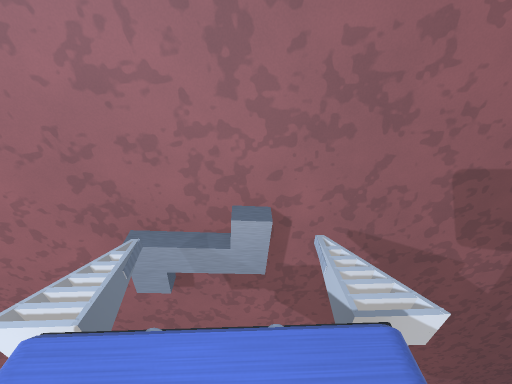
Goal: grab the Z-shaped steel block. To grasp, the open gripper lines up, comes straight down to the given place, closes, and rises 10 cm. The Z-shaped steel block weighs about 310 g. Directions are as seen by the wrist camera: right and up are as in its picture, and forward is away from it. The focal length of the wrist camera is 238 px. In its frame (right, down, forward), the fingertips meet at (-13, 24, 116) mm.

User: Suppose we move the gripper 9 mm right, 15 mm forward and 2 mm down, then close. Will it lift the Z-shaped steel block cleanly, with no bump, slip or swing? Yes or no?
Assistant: No
